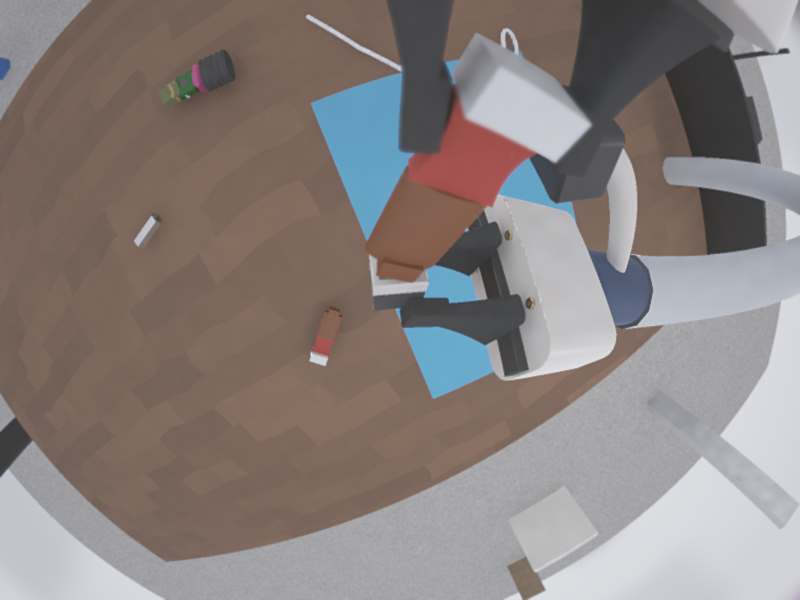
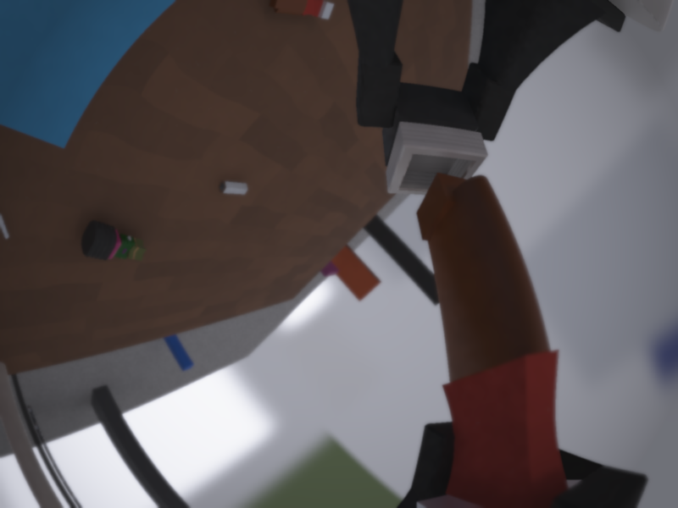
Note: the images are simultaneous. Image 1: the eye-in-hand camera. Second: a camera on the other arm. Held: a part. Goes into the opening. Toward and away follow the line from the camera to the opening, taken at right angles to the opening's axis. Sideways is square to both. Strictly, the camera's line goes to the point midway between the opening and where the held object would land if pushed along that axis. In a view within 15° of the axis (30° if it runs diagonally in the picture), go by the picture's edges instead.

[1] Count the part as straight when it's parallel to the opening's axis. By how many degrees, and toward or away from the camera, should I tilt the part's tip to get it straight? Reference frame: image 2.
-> 16 degrees, toward the camera.

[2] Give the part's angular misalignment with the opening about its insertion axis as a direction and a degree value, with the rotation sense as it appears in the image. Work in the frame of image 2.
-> clockwise 8 deg

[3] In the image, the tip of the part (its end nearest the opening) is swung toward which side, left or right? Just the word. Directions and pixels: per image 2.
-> left

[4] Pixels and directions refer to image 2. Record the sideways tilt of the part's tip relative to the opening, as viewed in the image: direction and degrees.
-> Left, 7°

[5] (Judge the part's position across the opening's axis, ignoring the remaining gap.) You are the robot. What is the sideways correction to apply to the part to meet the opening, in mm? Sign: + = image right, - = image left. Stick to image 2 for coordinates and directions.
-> -3 mm

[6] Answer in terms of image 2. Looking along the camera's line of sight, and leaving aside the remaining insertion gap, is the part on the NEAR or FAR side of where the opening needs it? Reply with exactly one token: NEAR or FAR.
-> FAR

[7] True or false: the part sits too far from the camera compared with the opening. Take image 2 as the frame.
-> True
